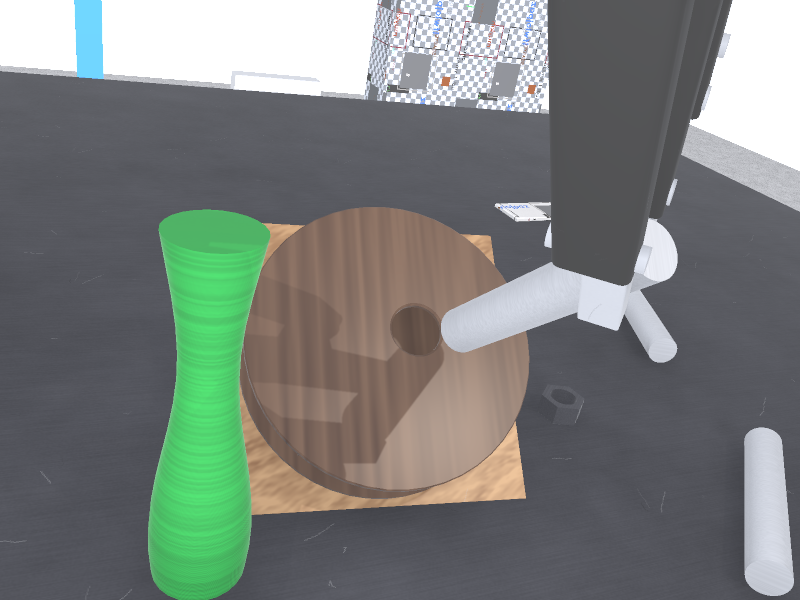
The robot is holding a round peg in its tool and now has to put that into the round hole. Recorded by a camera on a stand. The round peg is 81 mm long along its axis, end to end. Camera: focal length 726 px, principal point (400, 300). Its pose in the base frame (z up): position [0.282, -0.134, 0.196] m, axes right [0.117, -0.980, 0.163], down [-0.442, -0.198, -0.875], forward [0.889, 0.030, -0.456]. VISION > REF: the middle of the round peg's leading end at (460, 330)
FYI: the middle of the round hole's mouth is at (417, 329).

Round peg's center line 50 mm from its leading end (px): (562, 287)
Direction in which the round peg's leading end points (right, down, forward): [-0.43, 0.25, 0.87]
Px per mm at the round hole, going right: 2.9
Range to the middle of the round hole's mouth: 23.9 cm
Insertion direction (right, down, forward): [-0.28, 0.35, 0.89]
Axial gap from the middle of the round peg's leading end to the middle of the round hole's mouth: 18 mm
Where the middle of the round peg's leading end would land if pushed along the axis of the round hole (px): (441, 346)
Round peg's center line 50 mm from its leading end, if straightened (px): (533, 266)
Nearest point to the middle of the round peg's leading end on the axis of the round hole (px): (434, 311)
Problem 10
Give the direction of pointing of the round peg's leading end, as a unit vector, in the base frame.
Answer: [0.61, 0.40, -0.68]
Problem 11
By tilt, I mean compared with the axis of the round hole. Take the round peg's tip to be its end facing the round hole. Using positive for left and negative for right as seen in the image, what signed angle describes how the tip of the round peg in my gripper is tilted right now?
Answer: 9°
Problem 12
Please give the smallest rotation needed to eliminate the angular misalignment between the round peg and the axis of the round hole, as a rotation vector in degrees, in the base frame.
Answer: [-8, 3, -6]
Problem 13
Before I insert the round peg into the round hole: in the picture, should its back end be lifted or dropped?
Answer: Lifted
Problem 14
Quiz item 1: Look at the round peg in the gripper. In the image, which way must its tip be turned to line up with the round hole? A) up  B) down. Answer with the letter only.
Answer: B
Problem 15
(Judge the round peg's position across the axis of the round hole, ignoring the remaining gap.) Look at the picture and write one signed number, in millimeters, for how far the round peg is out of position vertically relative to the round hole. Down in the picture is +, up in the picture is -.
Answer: +5 mm
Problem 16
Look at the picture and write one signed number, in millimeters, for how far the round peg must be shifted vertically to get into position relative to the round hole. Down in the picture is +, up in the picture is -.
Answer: -5 mm
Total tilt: 10°
